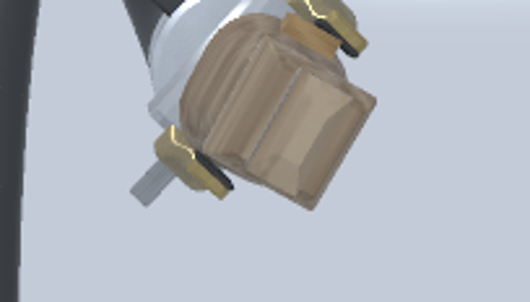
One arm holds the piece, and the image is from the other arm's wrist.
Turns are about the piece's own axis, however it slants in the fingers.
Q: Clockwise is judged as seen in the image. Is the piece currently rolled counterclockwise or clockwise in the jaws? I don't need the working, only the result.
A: Counterclockwise
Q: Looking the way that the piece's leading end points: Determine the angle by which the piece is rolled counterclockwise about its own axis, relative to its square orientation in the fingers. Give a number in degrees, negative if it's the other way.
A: -14
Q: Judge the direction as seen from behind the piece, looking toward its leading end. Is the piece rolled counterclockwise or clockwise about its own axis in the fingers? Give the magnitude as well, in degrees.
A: 14 deg clockwise
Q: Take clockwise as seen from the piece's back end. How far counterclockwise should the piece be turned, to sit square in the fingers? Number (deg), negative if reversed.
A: 14
